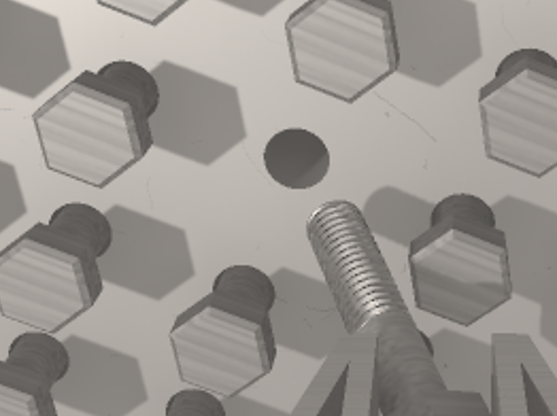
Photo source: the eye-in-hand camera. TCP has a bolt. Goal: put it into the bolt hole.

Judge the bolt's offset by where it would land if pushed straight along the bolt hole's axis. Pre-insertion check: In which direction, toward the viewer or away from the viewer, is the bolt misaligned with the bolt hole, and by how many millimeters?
Away from the viewer, 3.1 mm
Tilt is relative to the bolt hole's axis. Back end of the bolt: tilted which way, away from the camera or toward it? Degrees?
Away from the camera, 5°
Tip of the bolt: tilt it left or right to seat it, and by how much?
Right by 25°
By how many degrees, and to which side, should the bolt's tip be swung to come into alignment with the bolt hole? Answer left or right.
25 degrees, right
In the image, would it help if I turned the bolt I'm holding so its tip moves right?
Yes
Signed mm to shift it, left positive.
7.5 mm
